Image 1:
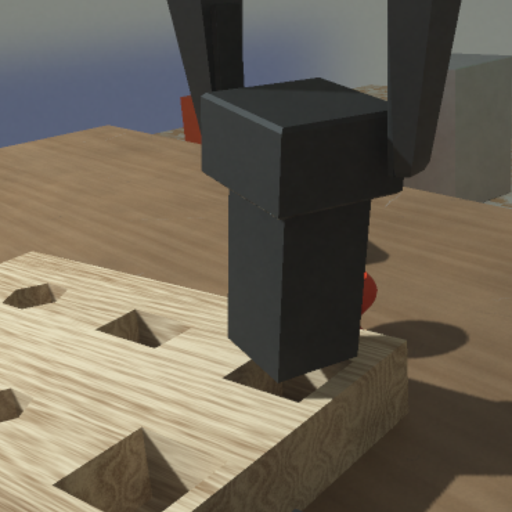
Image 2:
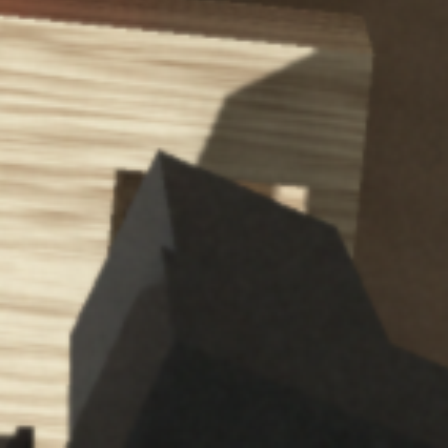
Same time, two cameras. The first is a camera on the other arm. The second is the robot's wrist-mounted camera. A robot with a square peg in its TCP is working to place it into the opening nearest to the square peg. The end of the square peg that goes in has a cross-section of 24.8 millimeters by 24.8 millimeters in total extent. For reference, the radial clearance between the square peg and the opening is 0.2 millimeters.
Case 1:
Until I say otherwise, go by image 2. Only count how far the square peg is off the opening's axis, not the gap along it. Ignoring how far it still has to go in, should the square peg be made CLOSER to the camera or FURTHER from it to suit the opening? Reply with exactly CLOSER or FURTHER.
FURTHER
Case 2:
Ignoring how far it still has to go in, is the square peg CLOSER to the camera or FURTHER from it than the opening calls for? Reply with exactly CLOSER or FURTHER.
CLOSER
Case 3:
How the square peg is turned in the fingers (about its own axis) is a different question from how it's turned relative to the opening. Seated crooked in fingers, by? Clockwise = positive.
+26°
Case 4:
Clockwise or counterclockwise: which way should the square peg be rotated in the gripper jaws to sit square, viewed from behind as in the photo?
Counterclockwise
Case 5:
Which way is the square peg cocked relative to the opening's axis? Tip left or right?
Left
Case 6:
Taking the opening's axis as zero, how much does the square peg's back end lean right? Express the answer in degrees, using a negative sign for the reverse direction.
8
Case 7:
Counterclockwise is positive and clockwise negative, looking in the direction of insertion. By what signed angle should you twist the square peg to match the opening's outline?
+20°
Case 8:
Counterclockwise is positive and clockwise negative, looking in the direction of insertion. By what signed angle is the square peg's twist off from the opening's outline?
-20°
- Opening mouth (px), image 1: (288, 369)
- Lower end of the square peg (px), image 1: (291, 346)
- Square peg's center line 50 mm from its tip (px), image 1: (299, 167)
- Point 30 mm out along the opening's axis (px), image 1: (279, 264)
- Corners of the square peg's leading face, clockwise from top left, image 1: (227, 337), (303, 315), (357, 356), (277, 383)
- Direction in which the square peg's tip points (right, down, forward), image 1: [-0.01, 0.90, 0.44]
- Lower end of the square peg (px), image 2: (204, 279)
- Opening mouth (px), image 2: (203, 276)
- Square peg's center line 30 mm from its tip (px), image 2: (229, 400)
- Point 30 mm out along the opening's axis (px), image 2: (188, 387)
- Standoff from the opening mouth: 6 mm
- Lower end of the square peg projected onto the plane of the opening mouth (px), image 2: (207, 261)
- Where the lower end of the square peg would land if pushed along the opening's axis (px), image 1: (293, 366)
